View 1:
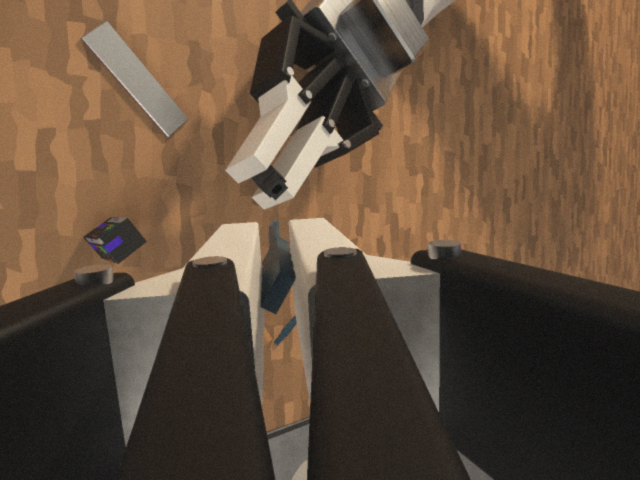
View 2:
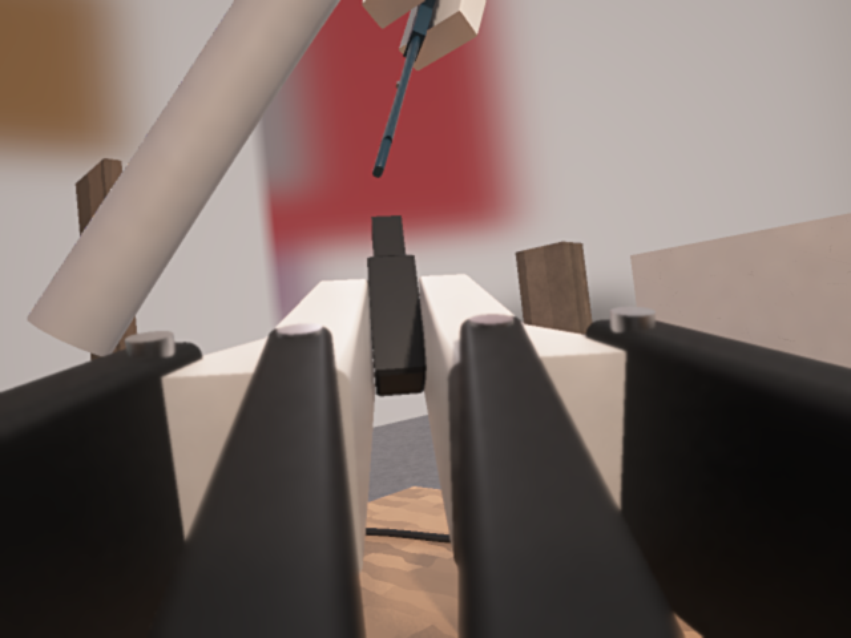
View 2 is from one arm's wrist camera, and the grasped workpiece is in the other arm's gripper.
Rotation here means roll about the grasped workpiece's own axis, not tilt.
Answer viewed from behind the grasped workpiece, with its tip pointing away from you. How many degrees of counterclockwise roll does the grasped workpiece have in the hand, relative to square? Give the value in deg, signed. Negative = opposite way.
-32
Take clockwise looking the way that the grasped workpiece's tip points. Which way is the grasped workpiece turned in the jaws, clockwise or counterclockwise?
clockwise
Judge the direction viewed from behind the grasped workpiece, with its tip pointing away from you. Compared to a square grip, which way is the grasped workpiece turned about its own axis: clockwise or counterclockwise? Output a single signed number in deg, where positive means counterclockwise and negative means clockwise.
-32
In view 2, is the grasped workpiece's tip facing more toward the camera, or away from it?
toward
